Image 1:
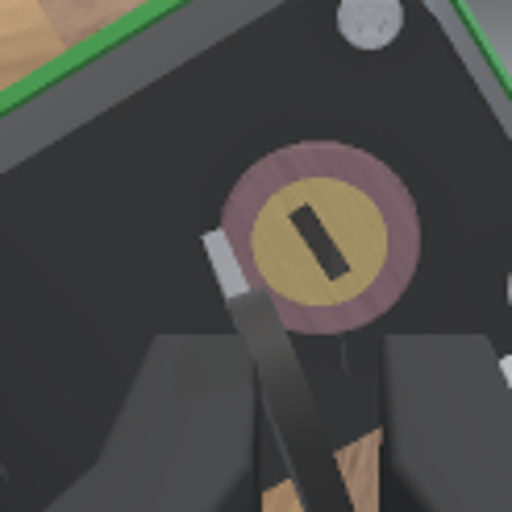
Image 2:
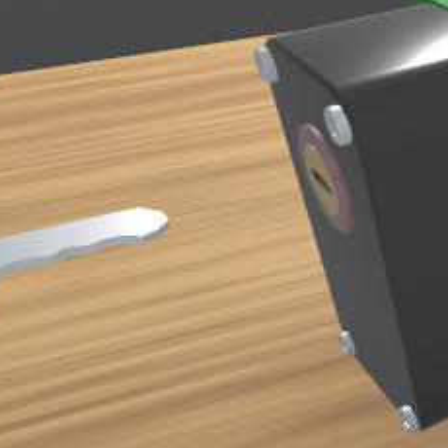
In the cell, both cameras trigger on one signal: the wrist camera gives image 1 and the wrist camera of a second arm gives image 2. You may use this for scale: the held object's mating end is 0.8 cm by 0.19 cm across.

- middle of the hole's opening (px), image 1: [319, 242]
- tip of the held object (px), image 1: [220, 258]
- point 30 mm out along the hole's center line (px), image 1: [319, 343]
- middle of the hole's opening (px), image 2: [321, 181]
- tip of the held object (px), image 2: [166, 220]
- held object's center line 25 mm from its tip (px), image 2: [14, 255]
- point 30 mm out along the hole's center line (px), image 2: [159, 230]
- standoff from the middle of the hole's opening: 27 mm
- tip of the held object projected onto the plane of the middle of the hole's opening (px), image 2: [305, 178]
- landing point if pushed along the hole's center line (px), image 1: [232, 175]
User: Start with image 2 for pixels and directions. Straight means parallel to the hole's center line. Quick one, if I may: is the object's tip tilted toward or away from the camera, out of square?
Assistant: Away
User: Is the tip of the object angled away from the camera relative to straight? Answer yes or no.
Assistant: yes
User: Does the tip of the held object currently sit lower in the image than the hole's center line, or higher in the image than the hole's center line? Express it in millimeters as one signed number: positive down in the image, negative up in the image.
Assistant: -1
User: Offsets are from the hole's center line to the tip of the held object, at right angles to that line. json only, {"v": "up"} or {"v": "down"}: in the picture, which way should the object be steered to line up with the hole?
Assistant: {"v": "down"}
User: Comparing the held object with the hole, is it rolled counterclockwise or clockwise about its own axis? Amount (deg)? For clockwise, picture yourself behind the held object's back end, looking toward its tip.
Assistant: clockwise, 14 degrees
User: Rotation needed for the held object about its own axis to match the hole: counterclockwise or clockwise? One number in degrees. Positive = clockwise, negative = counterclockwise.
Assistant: -14
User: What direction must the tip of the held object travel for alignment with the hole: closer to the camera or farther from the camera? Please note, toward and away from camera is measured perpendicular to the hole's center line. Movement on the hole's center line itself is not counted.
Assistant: closer
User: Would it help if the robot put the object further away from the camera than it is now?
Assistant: No
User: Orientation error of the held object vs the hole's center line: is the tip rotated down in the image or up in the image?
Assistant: down
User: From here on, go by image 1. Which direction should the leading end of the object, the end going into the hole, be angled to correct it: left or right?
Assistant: right
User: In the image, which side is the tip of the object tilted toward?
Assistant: Left
